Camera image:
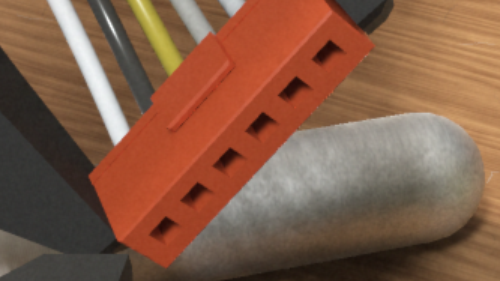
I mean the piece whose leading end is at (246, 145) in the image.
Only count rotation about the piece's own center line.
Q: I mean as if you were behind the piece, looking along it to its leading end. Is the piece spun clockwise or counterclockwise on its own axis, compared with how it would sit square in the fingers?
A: Clockwise
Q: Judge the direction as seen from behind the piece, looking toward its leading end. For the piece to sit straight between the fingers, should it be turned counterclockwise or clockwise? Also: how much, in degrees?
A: Counterclockwise, 7°
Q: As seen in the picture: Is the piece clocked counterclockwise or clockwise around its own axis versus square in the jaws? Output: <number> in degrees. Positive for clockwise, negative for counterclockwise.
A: -7
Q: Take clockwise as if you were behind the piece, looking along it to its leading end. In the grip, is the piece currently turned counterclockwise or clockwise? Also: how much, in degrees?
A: Clockwise, 7°
